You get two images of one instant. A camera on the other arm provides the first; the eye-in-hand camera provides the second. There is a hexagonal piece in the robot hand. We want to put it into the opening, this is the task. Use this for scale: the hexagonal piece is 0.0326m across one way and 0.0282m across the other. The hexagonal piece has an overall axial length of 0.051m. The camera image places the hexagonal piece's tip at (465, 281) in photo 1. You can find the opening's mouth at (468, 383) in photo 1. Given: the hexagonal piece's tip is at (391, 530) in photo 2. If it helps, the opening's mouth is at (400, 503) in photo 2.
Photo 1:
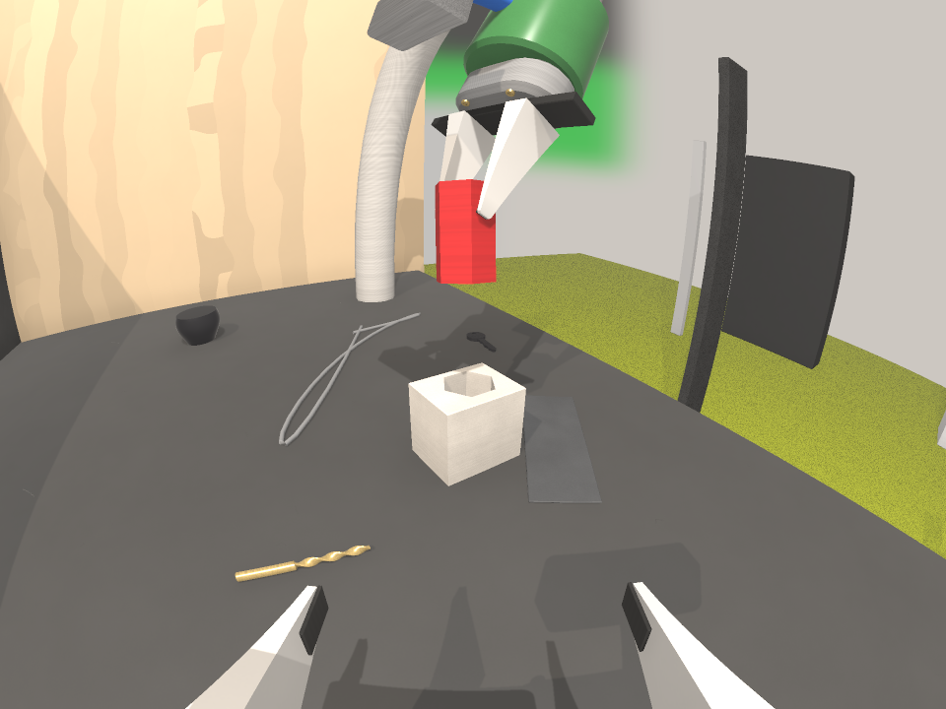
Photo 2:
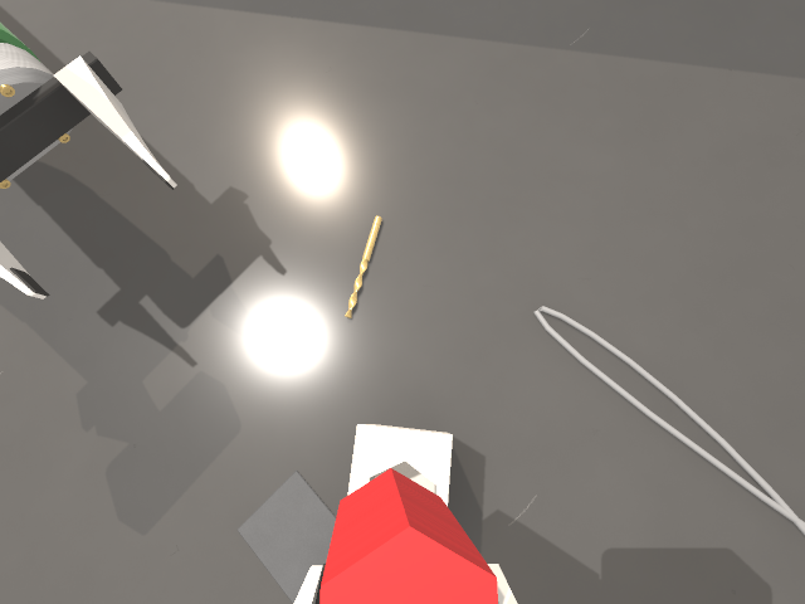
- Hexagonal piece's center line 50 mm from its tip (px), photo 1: (464, 185)
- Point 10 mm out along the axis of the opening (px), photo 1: (469, 367)
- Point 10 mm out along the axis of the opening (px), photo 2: (399, 507)
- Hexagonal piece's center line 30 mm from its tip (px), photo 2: (400, 579)
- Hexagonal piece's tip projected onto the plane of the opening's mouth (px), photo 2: (402, 494)
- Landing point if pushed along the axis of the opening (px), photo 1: (464, 384)
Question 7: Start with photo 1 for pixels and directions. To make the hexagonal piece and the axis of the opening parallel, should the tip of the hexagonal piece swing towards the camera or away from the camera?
Away
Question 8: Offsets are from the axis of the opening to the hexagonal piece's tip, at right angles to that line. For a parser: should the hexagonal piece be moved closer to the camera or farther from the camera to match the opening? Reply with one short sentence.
It should be moved farther from the camera.
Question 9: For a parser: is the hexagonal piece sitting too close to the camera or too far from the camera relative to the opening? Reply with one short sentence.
It is too close to the camera.
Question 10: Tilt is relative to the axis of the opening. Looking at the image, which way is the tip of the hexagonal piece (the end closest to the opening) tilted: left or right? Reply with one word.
right
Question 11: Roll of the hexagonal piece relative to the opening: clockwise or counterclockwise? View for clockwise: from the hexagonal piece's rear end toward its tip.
Counterclockwise
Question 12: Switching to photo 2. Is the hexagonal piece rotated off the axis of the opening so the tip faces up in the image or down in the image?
Up
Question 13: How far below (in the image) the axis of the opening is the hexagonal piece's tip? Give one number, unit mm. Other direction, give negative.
-3.3
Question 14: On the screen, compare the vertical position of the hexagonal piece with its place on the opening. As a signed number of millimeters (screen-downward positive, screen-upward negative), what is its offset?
-3.3 mm
